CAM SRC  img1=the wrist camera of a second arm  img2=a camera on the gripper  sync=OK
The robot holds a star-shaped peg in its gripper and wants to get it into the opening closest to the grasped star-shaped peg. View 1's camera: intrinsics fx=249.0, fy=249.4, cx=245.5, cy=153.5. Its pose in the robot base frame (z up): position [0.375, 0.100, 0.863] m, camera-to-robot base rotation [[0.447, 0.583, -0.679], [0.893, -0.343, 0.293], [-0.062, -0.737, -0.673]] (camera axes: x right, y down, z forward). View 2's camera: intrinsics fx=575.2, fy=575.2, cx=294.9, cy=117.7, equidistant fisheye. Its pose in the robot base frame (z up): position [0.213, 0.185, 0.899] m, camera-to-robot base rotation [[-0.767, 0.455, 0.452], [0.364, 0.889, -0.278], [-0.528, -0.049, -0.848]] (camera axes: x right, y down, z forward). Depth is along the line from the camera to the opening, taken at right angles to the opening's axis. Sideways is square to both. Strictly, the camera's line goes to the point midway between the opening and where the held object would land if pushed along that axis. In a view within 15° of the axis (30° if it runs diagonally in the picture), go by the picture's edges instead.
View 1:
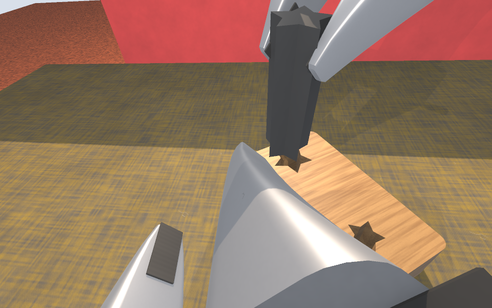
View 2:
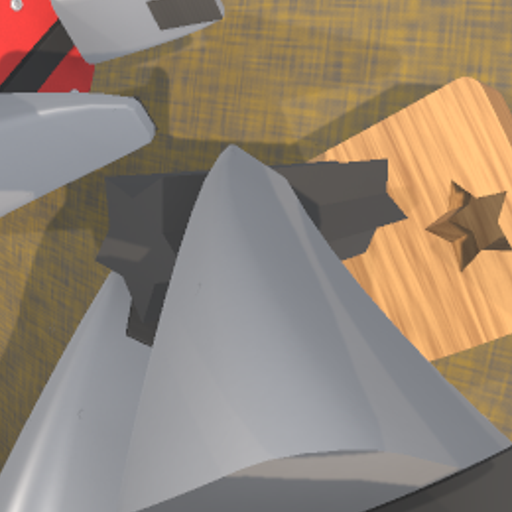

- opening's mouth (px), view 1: (291, 158)
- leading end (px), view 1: (285, 146)
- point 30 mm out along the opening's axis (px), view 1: (294, 127)
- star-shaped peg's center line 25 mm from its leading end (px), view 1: (289, 114)
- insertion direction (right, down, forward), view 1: [0.06, 0.74, 0.67]
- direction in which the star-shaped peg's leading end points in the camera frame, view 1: [0.03, 0.68, 0.74]
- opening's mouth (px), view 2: (470, 225)
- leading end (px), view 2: (363, 201)
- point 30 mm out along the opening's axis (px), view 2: (441, 239)
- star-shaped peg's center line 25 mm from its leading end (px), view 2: (308, 212)
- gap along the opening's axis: 32.0 mm
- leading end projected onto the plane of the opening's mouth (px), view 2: (405, 193)
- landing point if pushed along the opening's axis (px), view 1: (283, 180)

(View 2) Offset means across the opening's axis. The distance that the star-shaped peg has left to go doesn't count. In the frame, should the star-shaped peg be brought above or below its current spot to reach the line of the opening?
Below

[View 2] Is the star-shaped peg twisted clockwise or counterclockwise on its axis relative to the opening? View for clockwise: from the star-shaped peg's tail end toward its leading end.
counterclockwise

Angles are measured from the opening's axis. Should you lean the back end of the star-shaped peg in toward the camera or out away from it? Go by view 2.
toward

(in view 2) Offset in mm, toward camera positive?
-17.4 mm

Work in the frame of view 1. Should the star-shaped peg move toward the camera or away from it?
away

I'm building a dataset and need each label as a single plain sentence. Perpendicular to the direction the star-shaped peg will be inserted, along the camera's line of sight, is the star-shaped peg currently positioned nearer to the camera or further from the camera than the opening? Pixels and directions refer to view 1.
It is positioned nearer to the camera.

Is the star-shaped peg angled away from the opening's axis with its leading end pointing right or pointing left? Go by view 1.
left
